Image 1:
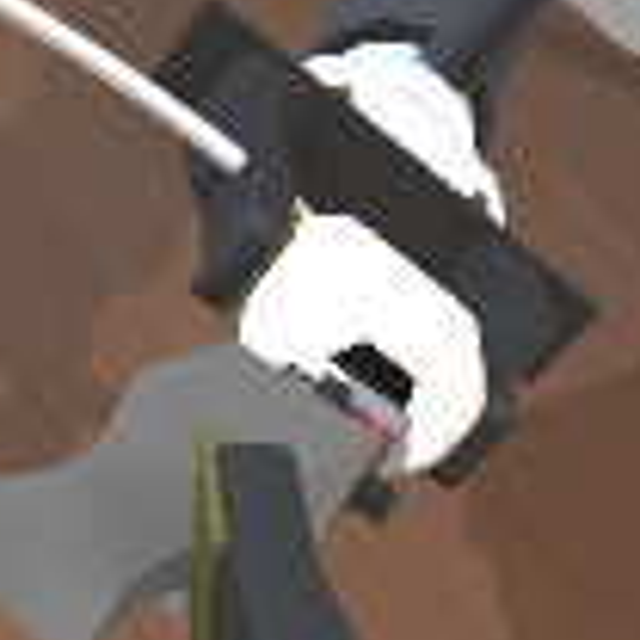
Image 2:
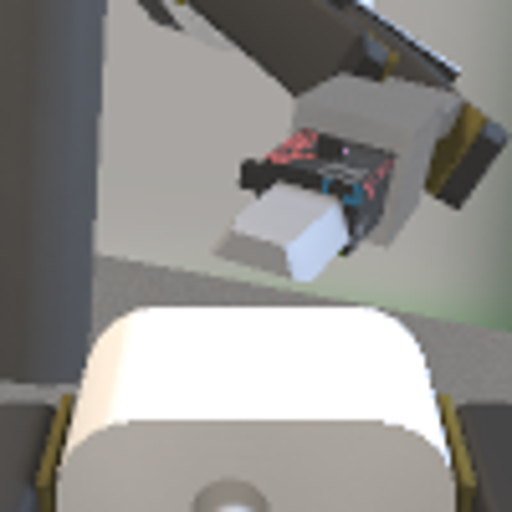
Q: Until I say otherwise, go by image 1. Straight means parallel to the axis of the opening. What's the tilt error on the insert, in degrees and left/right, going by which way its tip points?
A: 16.9° right

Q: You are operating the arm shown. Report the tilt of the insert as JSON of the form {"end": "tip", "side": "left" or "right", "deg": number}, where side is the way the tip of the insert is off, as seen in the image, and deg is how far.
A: {"end": "tip", "side": "right", "deg": 16.9}

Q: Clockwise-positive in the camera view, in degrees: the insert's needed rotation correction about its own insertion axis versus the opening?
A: 9.7°

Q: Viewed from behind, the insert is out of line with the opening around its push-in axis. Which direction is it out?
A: Counterclockwise

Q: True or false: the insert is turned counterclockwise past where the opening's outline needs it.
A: True

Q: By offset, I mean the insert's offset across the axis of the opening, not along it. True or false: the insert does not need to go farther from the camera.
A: False

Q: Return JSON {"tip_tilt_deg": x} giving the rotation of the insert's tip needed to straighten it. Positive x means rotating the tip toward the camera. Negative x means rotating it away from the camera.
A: {"tip_tilt_deg": 10.3}

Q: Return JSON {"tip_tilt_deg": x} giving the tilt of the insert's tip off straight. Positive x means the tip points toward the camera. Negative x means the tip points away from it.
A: {"tip_tilt_deg": -10.3}

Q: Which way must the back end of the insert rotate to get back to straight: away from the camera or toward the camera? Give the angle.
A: Away from the camera, 10.3°
